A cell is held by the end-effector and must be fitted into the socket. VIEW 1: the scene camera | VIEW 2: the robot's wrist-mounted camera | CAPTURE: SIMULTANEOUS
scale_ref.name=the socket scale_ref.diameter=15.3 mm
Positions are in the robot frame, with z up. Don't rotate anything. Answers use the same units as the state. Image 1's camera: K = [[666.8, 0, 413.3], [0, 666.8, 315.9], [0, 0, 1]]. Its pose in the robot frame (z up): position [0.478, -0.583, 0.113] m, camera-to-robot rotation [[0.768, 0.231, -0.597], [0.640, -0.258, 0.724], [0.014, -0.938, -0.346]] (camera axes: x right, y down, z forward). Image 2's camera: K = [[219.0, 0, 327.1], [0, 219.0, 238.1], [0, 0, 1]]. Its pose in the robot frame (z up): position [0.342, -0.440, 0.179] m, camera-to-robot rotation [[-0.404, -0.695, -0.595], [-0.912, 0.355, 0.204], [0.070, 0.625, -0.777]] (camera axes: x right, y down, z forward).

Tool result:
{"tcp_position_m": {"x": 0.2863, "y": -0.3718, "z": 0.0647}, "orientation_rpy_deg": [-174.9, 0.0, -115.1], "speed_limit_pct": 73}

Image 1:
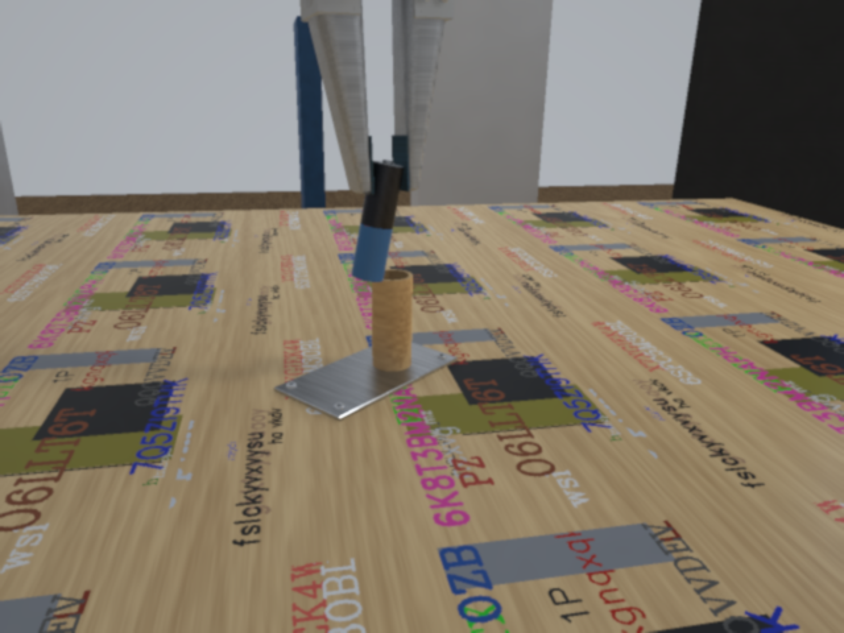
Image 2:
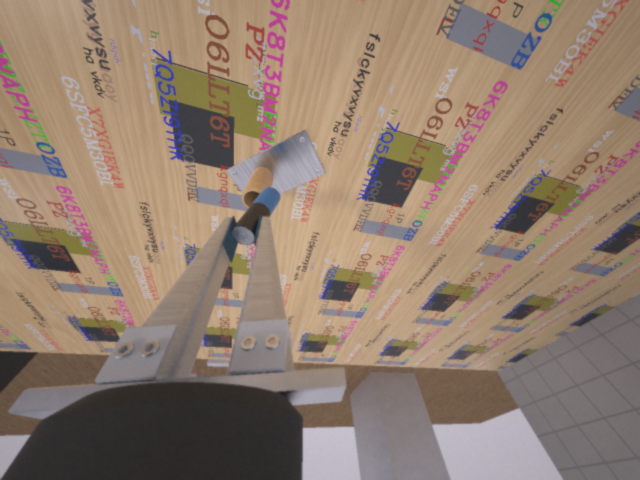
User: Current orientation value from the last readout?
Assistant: [-174.9, 0.0, -115.1]
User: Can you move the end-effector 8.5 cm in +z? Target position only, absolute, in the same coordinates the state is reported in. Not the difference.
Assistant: {"x": 0.2863, "y": -0.3718, "z": 0.1497}
